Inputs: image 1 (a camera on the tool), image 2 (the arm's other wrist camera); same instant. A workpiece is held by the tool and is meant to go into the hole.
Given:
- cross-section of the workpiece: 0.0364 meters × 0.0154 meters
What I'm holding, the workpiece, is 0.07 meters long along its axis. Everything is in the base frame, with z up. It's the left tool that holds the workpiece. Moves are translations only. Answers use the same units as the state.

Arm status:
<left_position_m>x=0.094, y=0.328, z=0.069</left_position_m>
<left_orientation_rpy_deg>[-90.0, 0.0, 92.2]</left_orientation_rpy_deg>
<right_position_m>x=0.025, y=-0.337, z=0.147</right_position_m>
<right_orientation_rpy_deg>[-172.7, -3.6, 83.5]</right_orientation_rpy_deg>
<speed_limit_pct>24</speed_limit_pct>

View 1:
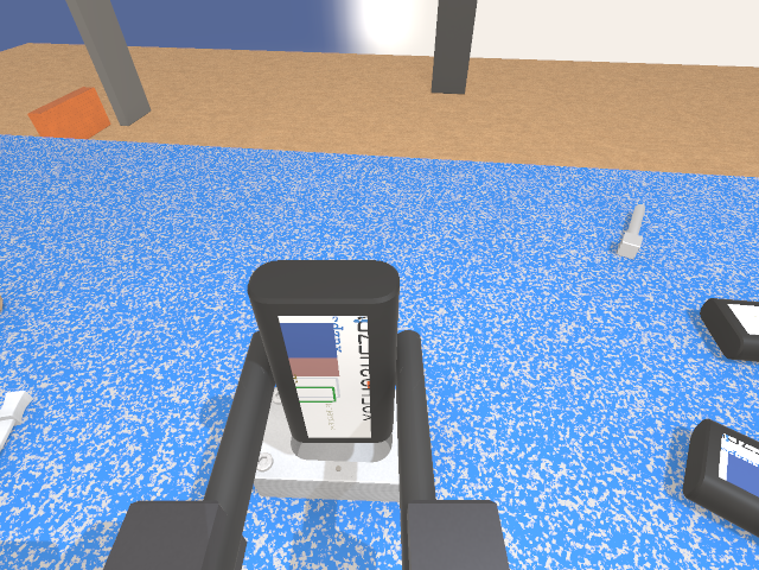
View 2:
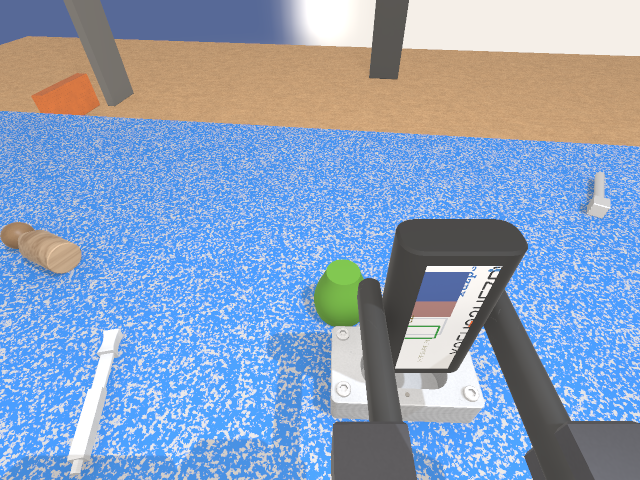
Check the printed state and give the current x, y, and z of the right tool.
x=0.025, y=-0.337, z=0.147
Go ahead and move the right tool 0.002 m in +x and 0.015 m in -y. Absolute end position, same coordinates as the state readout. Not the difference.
x=0.027, y=-0.352, z=0.147
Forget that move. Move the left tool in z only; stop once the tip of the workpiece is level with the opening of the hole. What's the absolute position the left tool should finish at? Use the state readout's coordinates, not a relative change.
x=0.094, y=0.328, z=0.052
